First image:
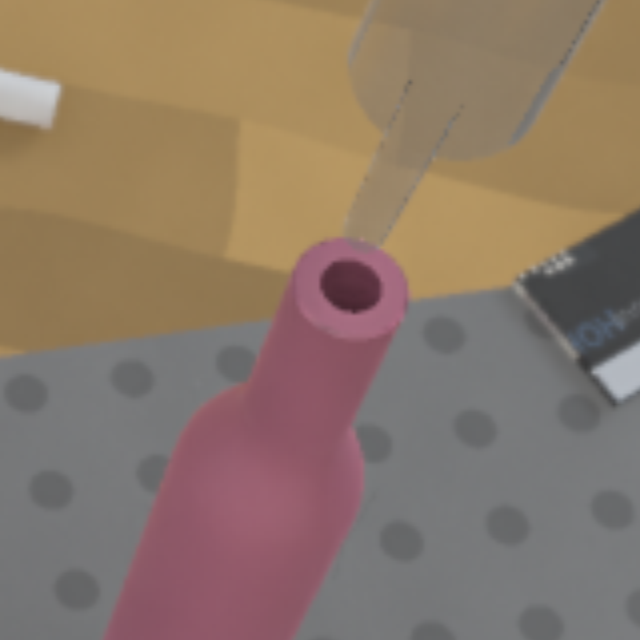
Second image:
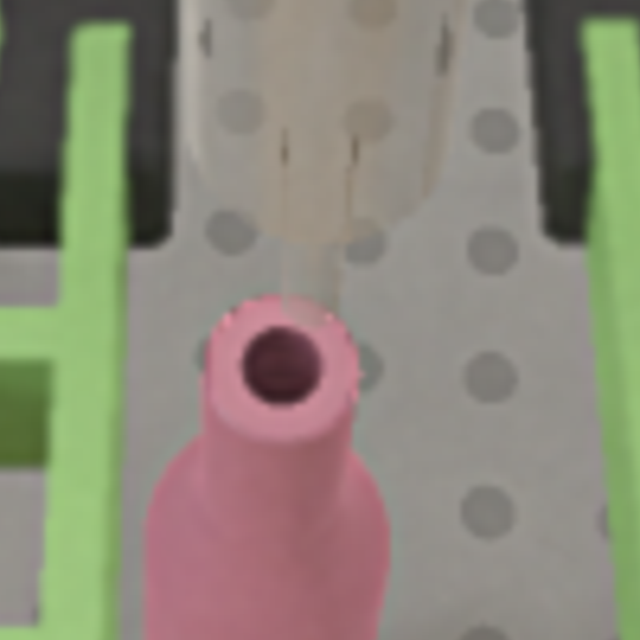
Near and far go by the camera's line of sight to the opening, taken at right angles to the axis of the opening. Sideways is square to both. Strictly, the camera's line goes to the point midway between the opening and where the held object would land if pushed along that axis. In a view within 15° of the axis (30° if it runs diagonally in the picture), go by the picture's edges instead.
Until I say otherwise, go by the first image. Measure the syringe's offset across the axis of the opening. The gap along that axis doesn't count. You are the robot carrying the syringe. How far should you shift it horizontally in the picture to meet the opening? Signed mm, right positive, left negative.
+1 mm
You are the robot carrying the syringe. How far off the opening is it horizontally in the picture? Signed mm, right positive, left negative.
-1 mm
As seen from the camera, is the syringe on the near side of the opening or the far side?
near
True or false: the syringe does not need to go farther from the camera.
False
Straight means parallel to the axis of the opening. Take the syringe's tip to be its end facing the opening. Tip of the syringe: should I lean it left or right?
Right.
